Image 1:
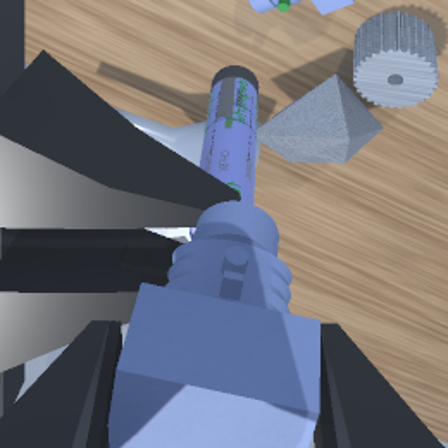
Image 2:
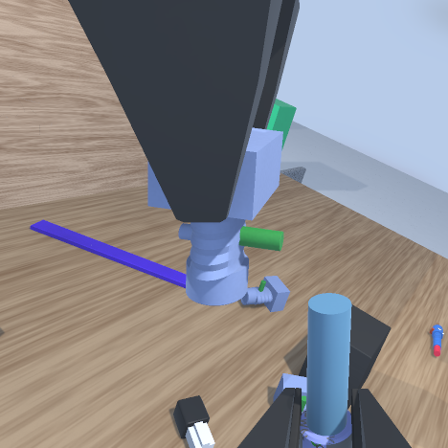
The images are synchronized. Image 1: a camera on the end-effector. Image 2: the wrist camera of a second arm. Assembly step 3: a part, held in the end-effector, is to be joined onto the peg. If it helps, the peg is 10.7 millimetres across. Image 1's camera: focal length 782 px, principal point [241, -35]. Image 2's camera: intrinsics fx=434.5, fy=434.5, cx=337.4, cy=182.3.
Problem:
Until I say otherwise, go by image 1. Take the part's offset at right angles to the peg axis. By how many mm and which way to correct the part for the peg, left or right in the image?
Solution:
3 mm left

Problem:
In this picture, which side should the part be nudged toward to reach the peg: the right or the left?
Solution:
It should be nudged toward the left.

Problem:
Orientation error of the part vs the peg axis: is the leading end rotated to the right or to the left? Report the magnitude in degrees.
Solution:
right, 4 deg

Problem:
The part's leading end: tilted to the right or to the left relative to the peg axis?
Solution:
right

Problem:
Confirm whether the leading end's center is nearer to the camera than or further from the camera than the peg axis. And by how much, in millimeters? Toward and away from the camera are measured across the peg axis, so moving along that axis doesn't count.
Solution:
nearer, 28 mm

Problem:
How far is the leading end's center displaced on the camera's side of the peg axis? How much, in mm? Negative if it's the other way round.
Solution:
+28

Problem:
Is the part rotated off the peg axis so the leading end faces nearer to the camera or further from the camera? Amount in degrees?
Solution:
nearer, 5 deg

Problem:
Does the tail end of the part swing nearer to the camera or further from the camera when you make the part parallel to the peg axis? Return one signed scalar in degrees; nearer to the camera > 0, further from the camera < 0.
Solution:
+5
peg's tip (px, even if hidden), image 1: [210, 349]
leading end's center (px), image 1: [237, 233]
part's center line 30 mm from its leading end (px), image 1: [214, 382]
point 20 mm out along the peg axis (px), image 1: [200, 444]
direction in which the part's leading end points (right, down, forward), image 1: [0.11, -0.40, 0.91]
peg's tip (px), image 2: [329, 303]
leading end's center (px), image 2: [217, 290]
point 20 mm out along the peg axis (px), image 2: [332, 225]
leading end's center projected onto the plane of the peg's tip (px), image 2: [217, 295]
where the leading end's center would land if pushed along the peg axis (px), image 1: [237, 228]
